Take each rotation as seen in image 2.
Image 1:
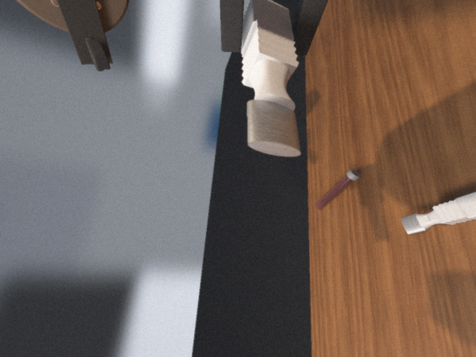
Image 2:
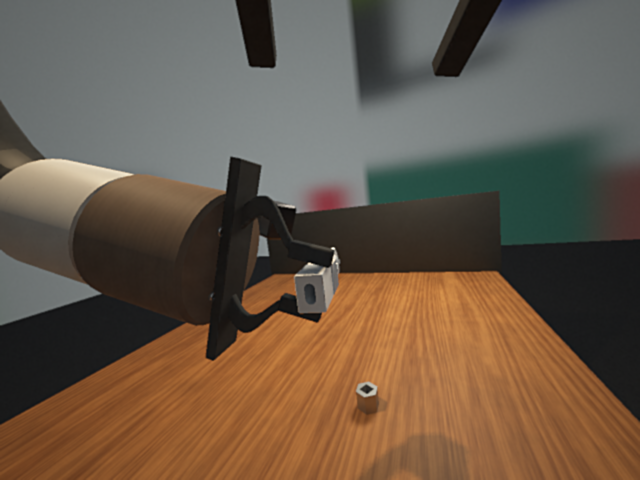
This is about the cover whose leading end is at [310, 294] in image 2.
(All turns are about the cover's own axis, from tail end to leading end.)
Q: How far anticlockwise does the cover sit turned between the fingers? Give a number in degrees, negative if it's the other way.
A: 18
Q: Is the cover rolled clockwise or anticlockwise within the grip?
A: anticlockwise
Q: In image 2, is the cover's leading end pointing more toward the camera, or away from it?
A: toward
